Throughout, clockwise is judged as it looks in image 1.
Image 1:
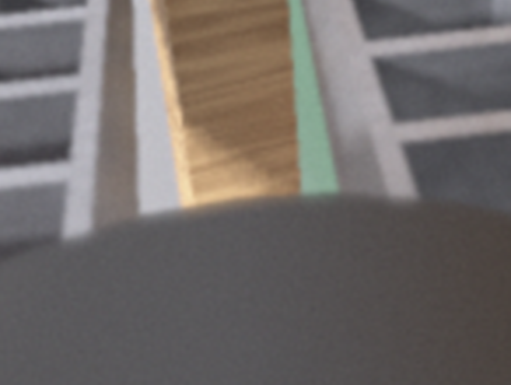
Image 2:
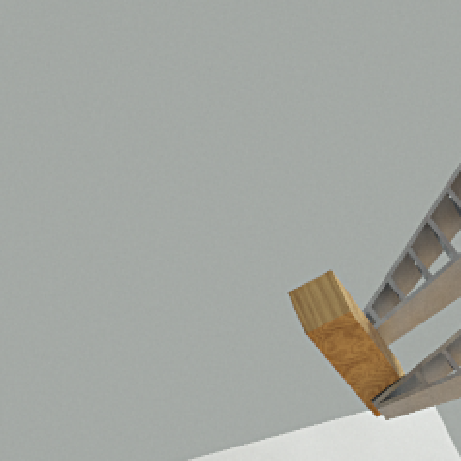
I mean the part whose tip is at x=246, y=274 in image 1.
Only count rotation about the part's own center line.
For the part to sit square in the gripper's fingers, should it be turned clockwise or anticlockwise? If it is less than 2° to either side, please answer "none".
Clockwise
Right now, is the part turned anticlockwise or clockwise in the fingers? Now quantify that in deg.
11° anticlockwise
